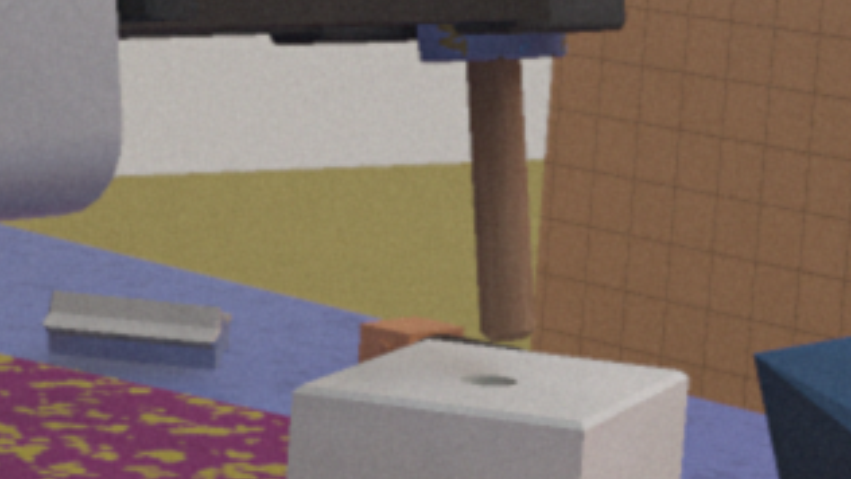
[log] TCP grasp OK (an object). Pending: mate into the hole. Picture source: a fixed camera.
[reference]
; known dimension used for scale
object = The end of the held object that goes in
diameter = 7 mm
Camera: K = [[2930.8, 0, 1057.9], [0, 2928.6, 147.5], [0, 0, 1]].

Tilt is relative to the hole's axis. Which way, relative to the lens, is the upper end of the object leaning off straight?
Away from the lens
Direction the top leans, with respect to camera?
Away from the camera.
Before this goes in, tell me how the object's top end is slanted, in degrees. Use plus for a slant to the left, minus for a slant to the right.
+7.1°
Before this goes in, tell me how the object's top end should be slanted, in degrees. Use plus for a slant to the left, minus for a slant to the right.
-7.1°
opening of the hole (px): (488, 380)
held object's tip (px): (508, 339)
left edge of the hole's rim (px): (459, 378)
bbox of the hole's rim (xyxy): [459, 374, 517, 386]
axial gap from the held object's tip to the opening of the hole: 5.1 mm
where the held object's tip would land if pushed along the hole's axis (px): (505, 379)
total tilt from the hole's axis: 8.8°
